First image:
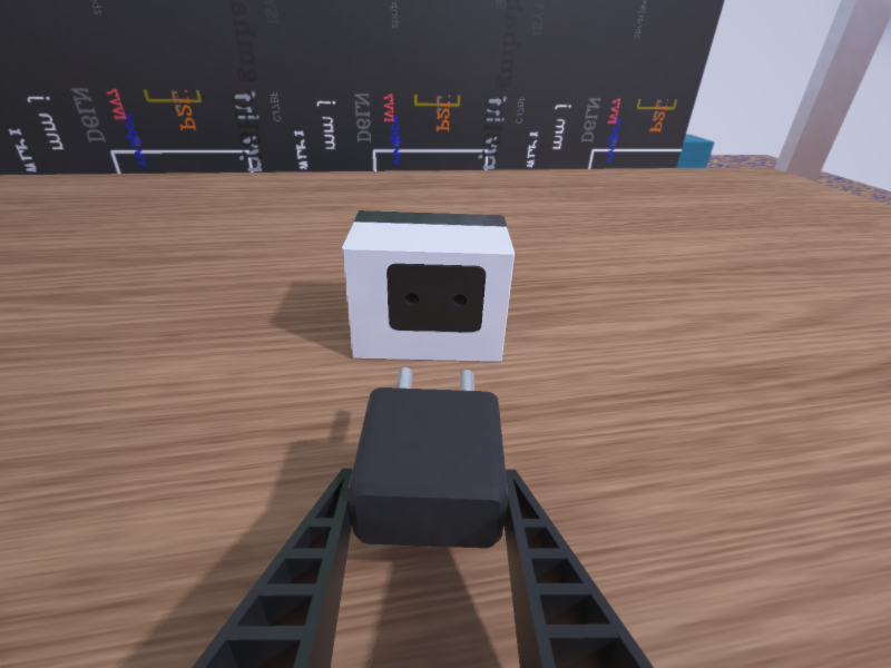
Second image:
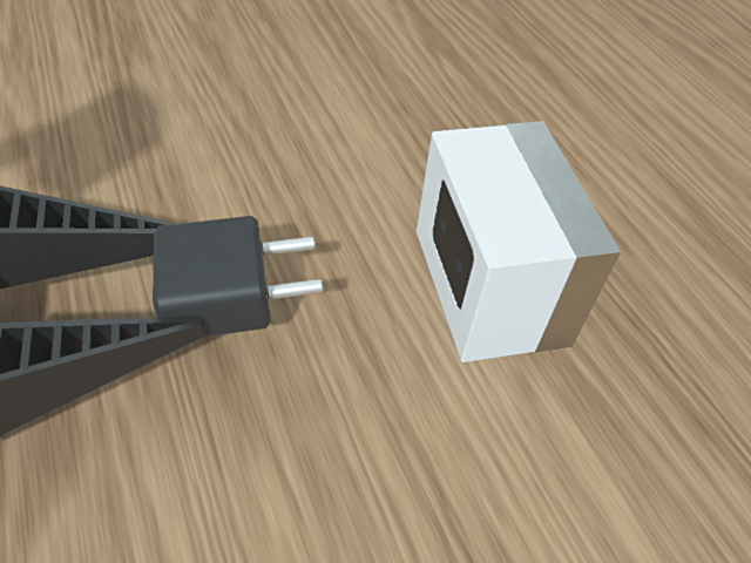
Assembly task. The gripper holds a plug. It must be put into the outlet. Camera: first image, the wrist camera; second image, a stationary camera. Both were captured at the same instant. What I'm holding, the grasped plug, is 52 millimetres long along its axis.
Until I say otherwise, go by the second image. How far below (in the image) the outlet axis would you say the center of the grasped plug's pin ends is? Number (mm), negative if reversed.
+1.1

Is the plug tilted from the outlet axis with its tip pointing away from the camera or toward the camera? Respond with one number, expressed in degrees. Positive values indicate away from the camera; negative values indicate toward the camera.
-2

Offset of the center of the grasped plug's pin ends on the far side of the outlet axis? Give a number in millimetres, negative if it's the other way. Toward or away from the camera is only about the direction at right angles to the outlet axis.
-0.2

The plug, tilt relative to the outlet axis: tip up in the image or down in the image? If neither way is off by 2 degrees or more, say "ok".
ok

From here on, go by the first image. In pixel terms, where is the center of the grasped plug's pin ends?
(436, 373)

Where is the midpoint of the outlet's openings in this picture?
(435, 300)

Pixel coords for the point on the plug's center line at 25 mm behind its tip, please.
(432, 433)

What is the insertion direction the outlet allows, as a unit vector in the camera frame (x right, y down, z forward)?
[-0.01, -0.54, 0.84]

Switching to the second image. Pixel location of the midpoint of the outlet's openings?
(450, 244)

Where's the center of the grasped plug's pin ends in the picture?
(318, 263)

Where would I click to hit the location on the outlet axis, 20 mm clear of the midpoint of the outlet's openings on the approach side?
(394, 251)

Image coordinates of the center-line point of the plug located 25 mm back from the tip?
(242, 273)

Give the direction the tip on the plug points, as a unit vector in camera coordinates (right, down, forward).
[0.98, -0.13, 0.13]

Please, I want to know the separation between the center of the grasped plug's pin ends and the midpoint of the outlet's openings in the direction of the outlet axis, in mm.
46.2

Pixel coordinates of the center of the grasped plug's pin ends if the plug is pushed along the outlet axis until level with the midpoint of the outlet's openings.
(451, 247)

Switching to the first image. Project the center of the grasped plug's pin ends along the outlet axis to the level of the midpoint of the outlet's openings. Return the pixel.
(438, 301)

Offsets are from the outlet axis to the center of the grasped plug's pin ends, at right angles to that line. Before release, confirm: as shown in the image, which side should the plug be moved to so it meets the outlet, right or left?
Left

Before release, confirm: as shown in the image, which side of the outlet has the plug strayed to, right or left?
Right
